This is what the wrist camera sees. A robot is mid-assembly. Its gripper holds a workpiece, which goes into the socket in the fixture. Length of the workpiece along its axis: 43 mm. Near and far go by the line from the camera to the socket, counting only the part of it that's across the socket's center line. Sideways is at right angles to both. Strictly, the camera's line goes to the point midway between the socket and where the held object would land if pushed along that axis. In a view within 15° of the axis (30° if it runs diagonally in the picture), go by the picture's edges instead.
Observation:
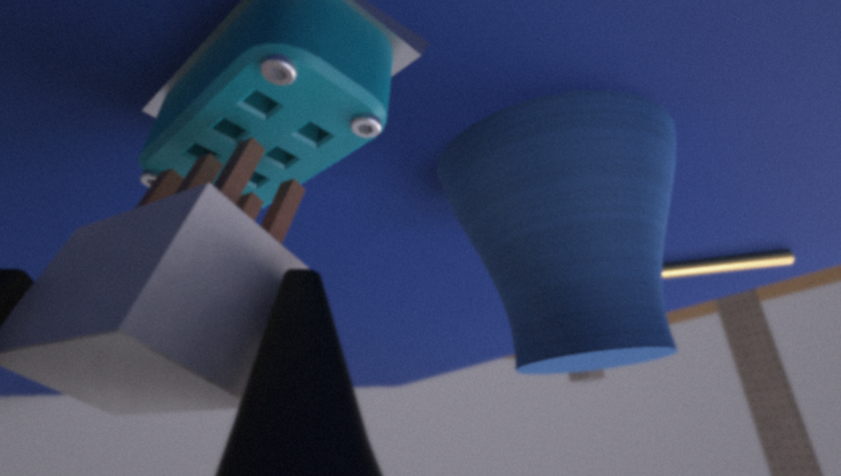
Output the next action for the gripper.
Tilt the workpiece's rear end 10.3° right and 4.8° to the far side, pivoting on its tip. Roll it 13.2° counterclockwise, as seen from its rear end. Shift the workpiece 2 mm right and 5 mm to the near side. Then guide it straight in.
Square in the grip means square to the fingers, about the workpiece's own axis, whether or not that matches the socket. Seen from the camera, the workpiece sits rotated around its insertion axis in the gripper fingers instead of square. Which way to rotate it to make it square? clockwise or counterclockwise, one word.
clockwise
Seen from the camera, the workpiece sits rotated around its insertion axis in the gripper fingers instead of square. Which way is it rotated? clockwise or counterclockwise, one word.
counterclockwise
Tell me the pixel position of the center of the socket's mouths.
[255, 145]
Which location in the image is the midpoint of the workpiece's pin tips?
[232, 180]
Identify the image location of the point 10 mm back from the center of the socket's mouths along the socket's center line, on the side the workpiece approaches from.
[244, 185]
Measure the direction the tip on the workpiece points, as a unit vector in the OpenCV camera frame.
[0.14, -0.73, 0.67]
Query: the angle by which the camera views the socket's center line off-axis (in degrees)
55.3
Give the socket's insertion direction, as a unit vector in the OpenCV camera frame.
[0.02, -0.84, 0.55]
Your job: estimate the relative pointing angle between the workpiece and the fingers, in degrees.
10.0
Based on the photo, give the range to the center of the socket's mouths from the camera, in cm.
11.6 cm
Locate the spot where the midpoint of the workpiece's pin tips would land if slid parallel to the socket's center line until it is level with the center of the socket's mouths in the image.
[240, 154]
